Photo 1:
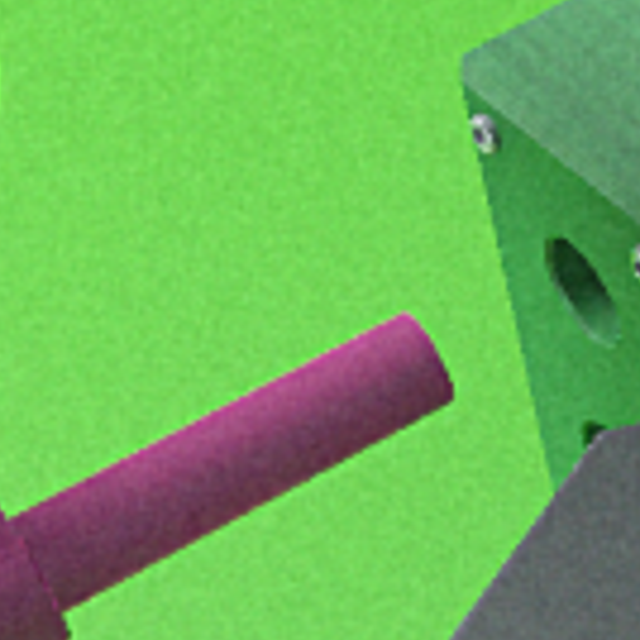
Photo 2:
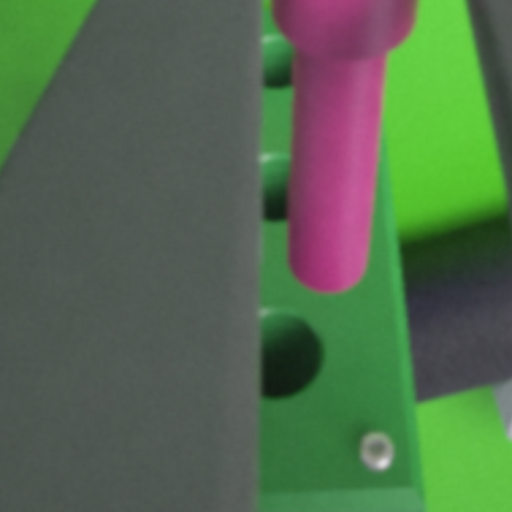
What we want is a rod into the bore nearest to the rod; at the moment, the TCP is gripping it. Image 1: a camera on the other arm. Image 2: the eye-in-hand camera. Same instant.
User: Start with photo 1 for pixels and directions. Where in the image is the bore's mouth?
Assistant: (581, 291)
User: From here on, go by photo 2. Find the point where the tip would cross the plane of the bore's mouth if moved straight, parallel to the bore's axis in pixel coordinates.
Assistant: (327, 320)
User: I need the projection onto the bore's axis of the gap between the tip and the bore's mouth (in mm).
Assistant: 14.5 mm
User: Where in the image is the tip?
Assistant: (326, 255)
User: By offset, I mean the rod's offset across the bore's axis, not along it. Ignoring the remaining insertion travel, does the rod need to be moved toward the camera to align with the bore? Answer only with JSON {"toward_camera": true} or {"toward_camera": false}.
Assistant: {"toward_camera": true}
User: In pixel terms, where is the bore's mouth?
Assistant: (277, 351)
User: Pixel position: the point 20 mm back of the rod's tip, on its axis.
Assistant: (334, 150)
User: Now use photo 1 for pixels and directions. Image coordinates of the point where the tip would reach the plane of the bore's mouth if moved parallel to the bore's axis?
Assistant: (548, 287)
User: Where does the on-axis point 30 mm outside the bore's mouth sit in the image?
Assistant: (318, 444)
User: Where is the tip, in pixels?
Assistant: (427, 357)
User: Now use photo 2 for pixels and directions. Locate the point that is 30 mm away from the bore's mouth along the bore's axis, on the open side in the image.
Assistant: (267, 208)
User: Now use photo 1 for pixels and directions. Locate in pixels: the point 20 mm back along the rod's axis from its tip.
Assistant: (245, 454)
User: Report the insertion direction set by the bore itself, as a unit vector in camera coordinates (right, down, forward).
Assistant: [0.77, -0.50, 0.40]
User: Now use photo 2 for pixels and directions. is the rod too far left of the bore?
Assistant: no
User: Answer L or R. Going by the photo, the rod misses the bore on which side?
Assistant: R
